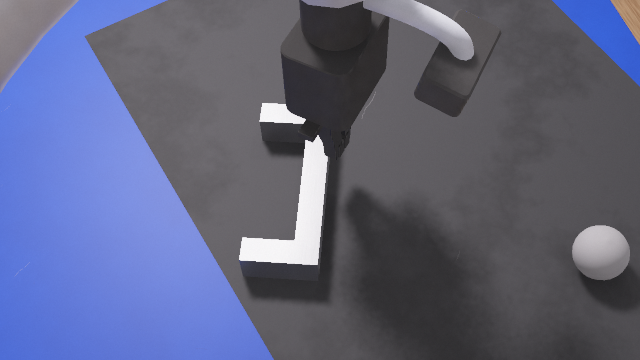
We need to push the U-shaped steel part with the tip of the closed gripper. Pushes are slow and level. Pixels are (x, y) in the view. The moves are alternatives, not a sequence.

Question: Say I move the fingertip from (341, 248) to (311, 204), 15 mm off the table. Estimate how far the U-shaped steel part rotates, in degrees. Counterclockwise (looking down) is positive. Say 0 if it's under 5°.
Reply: -12

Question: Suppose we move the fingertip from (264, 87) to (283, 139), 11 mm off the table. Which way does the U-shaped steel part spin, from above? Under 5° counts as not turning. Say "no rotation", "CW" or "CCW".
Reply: no rotation

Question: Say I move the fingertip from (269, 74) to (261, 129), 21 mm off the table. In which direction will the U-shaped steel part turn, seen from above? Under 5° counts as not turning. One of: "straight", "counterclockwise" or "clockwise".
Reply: counterclockwise

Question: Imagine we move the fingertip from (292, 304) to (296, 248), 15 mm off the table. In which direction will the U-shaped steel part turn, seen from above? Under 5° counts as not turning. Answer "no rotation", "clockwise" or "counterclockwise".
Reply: no rotation

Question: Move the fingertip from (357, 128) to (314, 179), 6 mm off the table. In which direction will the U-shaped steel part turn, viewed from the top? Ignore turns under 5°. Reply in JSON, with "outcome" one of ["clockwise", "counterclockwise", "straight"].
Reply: {"outcome": "counterclockwise"}

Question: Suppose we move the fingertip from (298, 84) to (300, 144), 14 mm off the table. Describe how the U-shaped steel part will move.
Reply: It slides along with almost no turn.

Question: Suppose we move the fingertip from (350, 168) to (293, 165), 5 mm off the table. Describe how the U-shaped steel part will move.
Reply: It slides, and turns counterclockwise by about 25° (seen from above).

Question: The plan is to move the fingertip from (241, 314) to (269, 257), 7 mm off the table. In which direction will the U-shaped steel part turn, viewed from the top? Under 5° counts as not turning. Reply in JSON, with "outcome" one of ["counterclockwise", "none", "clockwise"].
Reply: {"outcome": "none"}
